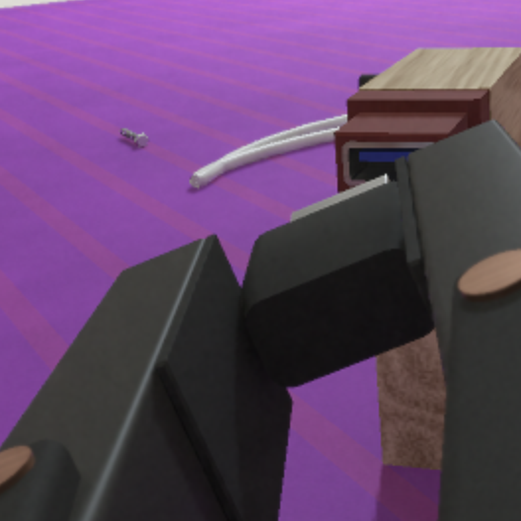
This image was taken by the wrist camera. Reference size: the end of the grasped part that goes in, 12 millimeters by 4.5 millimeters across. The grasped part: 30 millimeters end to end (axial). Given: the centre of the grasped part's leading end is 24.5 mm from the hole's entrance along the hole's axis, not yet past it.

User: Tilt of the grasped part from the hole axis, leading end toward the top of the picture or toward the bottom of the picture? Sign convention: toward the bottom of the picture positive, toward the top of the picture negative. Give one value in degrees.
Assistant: 0.0

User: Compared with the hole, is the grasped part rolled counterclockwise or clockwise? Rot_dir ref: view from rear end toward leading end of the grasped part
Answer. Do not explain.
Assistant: Counterclockwise

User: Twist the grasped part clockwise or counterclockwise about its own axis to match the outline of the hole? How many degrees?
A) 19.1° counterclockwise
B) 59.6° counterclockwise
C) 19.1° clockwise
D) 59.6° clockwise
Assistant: C

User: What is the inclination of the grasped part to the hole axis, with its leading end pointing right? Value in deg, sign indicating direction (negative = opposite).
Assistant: -16.7

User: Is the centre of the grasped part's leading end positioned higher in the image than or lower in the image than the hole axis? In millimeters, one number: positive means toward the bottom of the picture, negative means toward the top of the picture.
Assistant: -1.3

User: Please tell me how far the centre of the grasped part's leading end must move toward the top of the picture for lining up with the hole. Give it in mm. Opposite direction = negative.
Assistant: -1.3

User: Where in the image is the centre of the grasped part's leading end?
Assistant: [346, 210]

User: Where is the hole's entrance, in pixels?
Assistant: [391, 164]

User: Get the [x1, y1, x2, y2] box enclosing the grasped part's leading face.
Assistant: [290, 173, 401, 247]

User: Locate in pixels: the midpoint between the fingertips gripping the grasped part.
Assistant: [343, 282]

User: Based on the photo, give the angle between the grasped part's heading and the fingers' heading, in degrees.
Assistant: 0.0°

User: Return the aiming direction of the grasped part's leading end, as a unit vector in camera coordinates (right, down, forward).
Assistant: [0.01, -0.15, 0.99]

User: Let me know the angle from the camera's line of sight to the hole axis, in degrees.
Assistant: 21.7°

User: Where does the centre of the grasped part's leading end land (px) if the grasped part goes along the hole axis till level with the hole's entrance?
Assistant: [400, 156]
